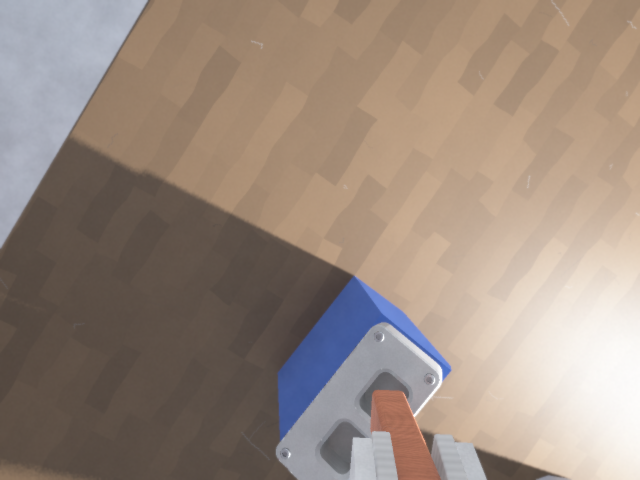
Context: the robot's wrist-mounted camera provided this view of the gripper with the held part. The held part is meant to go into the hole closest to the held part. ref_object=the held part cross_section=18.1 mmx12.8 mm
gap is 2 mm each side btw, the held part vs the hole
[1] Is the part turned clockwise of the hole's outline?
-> No.
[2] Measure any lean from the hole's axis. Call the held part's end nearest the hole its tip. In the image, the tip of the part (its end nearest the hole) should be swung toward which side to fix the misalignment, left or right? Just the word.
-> right
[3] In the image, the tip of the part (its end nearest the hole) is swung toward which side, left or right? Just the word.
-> left
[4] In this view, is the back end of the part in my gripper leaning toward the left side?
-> No
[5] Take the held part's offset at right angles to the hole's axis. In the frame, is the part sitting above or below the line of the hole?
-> Above
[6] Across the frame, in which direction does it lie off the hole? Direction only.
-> right
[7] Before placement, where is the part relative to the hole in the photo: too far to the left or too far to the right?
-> It's too far to the right.
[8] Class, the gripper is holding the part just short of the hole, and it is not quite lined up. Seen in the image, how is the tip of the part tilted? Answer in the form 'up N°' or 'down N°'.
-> up 11°
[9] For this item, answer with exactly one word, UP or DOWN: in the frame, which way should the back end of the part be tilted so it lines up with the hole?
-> UP
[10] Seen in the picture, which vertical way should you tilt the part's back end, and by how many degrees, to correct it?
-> Up, 11°
